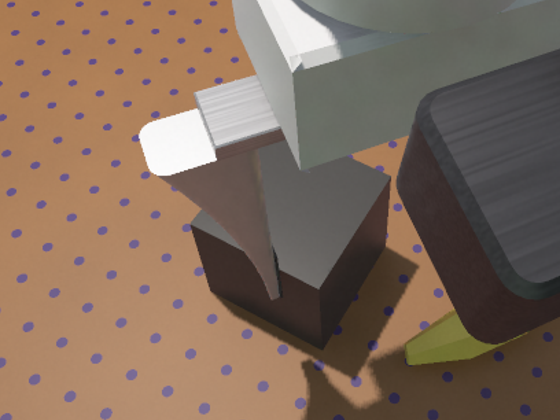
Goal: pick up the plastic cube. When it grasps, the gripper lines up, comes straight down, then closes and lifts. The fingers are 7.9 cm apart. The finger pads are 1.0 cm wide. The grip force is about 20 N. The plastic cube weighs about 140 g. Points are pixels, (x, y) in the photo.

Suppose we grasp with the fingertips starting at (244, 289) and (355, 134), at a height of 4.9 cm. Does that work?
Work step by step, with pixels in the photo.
Way in: clear.
The fingers overlap it by 0.5 cm from their tips.
Width at the pads: 5.3 cm
Once gripped, the pads press on it head-on.
Weight: about 140 g
Center of mass: (297, 235), 0.3 cm horizontally from the middle of where it's gripped
The pads can hold that.
Answer: Yes
